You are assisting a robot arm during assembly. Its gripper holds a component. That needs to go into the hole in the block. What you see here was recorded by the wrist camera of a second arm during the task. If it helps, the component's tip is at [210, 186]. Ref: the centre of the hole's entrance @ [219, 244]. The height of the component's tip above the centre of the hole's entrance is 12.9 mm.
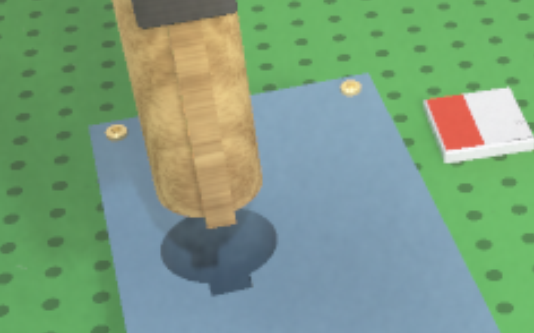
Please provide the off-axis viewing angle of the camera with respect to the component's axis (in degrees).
53.4
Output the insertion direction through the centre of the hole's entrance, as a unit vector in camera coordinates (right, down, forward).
[0.02, 0.73, 0.68]
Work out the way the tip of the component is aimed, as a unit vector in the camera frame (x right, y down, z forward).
[0.01, 0.73, 0.68]
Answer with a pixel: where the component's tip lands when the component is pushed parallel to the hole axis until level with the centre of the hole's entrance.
[220, 239]
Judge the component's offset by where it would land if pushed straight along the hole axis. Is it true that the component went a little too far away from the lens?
Yes
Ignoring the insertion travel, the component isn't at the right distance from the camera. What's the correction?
Bring it closer to the camera.
